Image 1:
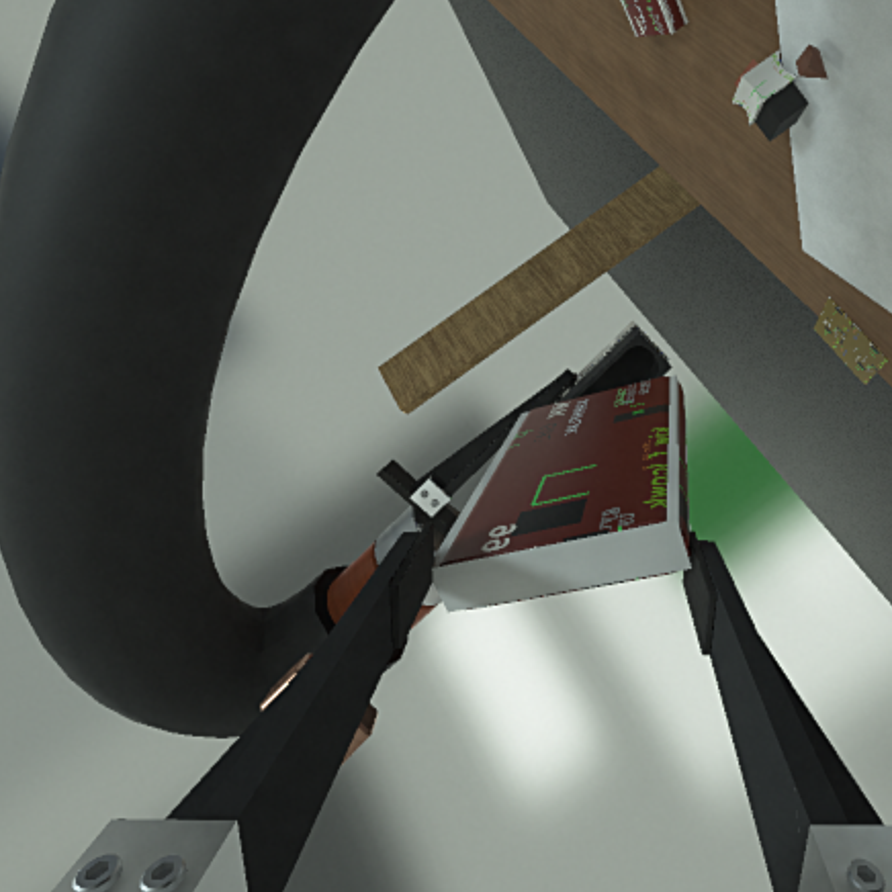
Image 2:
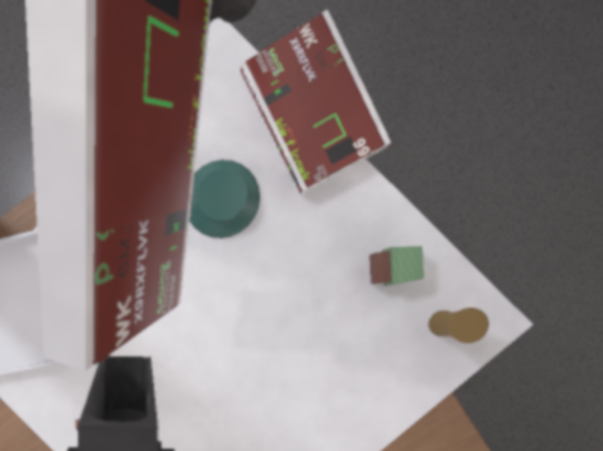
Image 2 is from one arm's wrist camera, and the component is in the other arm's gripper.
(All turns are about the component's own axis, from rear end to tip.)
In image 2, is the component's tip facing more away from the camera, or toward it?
Away
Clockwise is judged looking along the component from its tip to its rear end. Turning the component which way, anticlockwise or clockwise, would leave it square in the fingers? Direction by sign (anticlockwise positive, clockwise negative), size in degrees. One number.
+20
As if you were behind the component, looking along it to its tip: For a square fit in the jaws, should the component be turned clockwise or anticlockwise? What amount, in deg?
Clockwise, 20 deg
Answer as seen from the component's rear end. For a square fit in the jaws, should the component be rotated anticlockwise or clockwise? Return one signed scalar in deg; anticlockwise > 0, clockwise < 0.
-20
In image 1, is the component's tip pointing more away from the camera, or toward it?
Away
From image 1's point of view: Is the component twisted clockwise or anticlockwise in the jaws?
Anticlockwise
